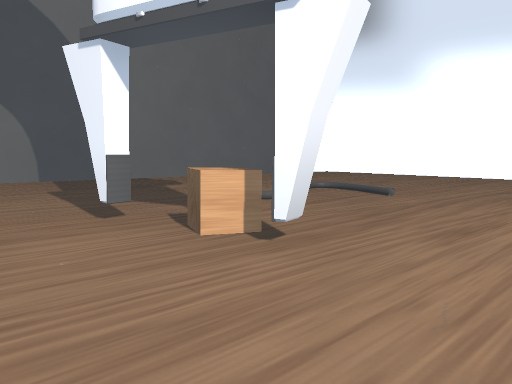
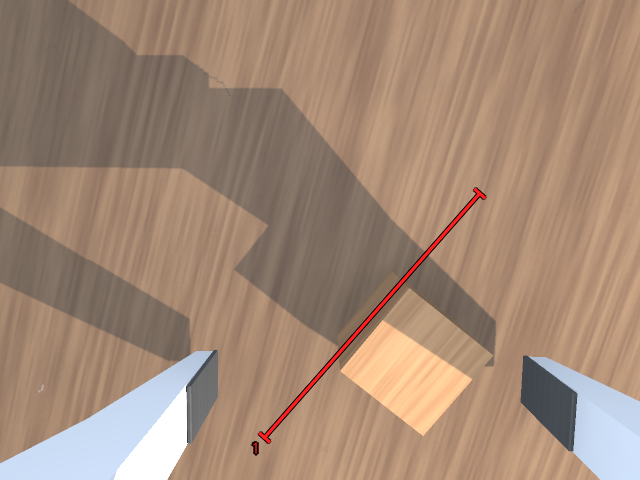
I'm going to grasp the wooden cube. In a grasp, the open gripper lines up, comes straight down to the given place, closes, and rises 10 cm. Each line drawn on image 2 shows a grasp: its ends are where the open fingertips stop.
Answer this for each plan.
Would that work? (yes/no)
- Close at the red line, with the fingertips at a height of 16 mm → yes
